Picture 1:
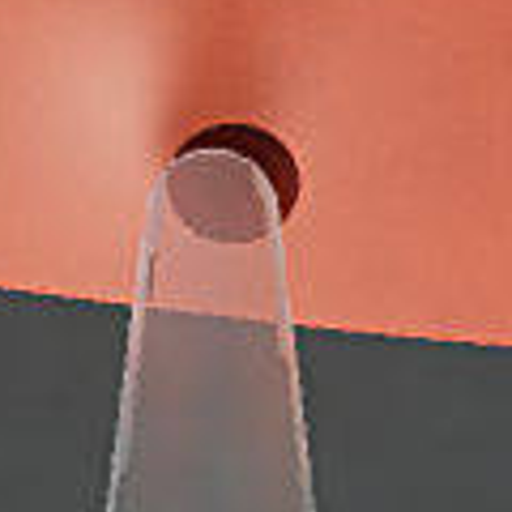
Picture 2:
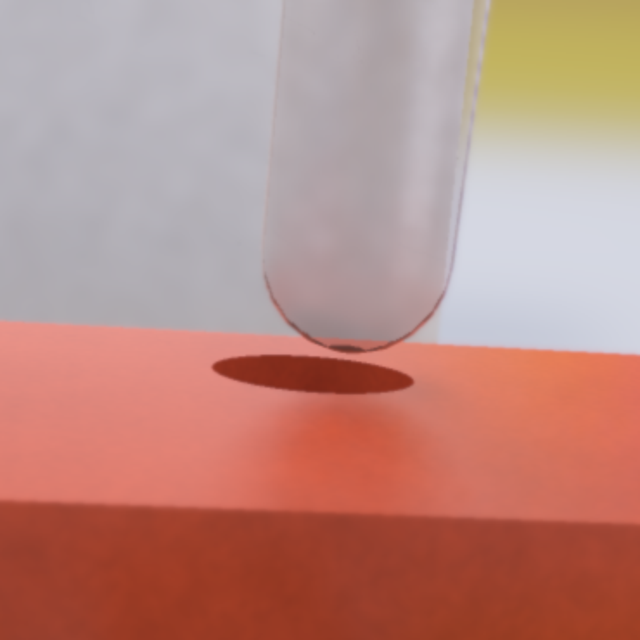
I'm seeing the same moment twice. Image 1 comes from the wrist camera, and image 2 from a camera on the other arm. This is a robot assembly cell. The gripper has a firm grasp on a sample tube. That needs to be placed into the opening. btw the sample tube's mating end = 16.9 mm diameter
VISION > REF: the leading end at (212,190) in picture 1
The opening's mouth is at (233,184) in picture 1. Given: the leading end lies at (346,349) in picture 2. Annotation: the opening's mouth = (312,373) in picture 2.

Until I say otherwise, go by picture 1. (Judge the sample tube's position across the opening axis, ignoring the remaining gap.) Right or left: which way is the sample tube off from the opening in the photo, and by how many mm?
Left, 2.9 mm
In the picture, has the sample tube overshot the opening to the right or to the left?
It has overshot to the left.
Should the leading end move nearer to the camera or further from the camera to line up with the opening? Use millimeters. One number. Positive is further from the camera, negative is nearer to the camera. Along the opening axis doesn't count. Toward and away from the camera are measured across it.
0.3
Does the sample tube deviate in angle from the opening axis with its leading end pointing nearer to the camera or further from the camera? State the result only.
further
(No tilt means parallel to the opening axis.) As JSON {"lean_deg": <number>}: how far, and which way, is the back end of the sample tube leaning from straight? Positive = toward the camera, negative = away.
{"lean_deg": 4}
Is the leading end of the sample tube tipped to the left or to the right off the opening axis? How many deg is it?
0 degrees
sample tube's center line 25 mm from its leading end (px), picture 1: (211,271)
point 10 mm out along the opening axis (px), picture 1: (235,218)
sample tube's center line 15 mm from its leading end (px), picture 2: (365,177)
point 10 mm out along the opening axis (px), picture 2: (321,260)
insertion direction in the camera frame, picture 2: [-0.07, 0.96, 0.27]
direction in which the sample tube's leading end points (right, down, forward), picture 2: [-0.09, 0.94, 0.33]
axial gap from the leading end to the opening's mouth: 2.3 mm
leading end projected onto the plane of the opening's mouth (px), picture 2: (344,374)
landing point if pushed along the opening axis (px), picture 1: (212,183)
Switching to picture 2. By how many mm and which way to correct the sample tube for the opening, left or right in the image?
2.8 mm left
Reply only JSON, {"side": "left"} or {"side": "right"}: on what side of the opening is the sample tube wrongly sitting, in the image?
{"side": "right"}
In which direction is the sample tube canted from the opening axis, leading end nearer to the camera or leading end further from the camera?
further
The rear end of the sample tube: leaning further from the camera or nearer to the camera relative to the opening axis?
nearer
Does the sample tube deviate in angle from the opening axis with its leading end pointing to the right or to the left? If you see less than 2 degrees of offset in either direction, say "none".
none
